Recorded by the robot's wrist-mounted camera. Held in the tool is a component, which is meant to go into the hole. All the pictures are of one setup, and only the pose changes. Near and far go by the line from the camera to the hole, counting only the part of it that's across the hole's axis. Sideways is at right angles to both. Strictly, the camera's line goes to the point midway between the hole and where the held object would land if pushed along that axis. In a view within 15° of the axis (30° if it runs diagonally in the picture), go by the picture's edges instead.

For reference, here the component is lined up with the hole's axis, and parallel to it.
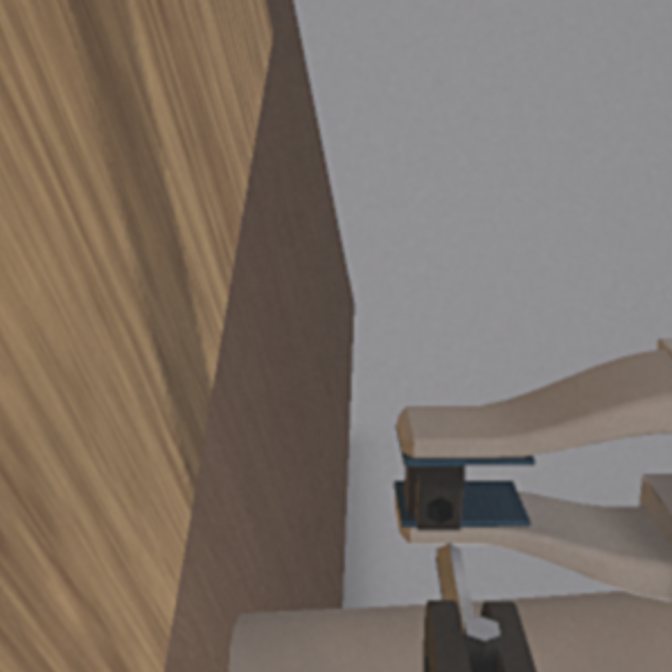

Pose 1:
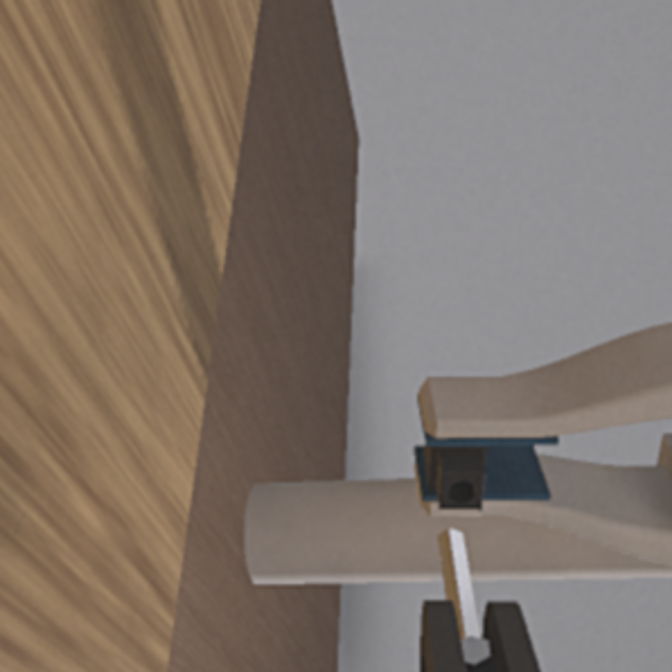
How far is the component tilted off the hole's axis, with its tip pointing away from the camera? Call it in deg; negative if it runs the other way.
2.5

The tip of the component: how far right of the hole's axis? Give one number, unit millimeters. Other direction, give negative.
-3.6
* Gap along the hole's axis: 16.5 mm

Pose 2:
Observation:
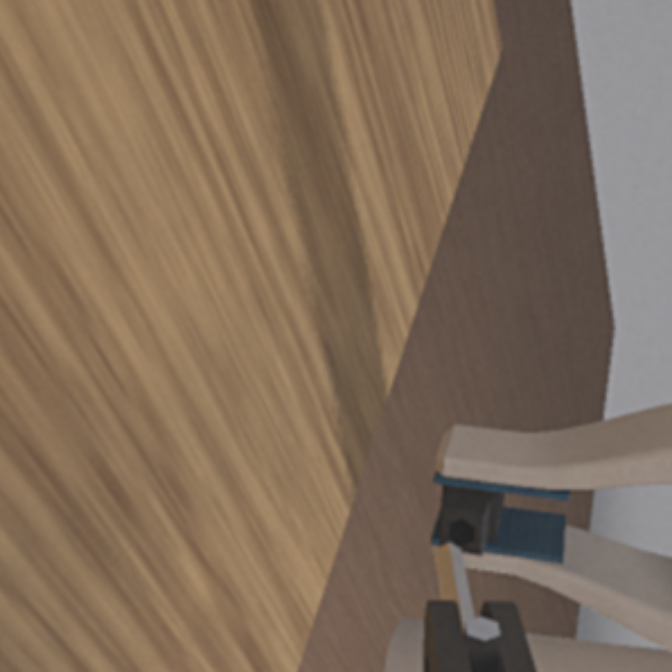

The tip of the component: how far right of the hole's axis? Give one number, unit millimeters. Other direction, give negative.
-1.0
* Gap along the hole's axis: 14.0 mm

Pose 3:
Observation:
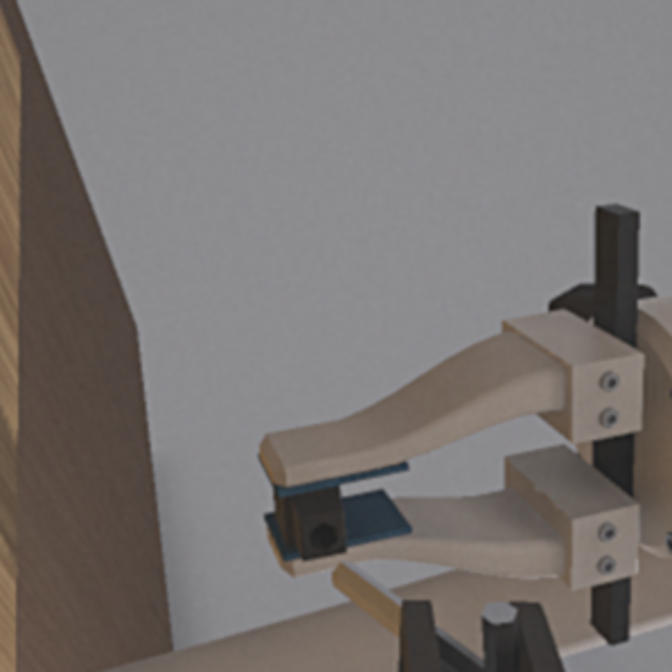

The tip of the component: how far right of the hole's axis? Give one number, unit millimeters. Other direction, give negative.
0.1
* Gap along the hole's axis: 11.4 mm

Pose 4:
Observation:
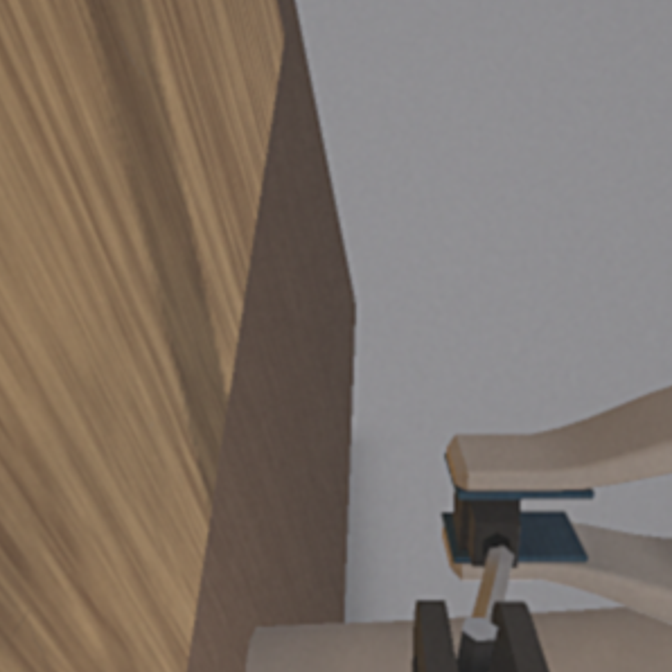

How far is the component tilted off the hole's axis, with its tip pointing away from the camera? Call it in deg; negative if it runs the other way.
4.5
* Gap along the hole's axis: 6.6 mm

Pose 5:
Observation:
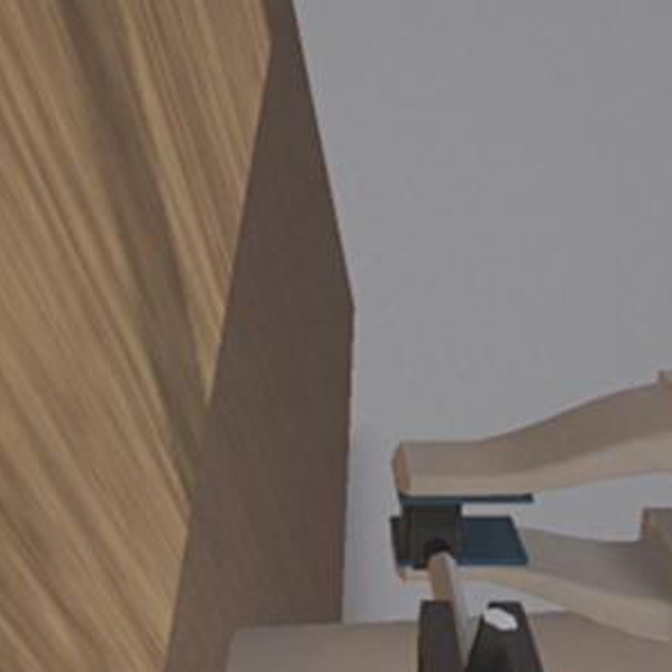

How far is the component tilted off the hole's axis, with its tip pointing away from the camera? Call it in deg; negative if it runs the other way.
4.2
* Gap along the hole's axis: 10.4 mm

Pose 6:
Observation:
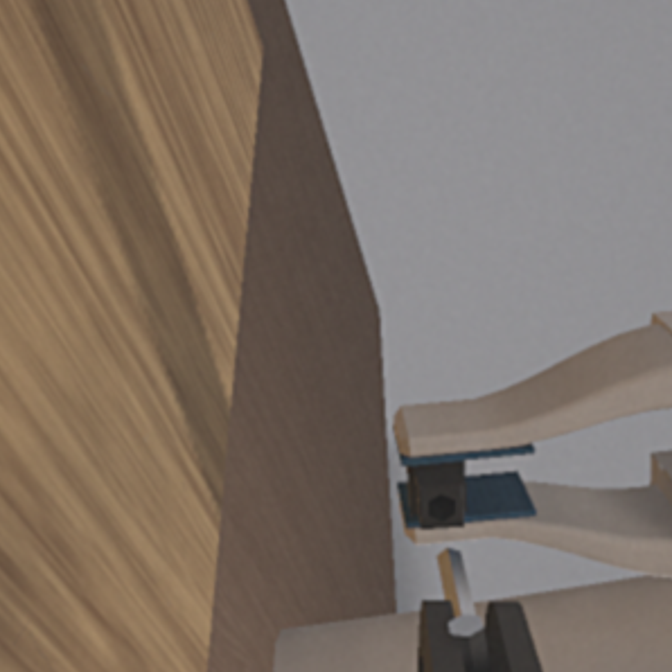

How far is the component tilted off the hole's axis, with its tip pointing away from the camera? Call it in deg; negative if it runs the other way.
1.4
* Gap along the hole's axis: 13.3 mm
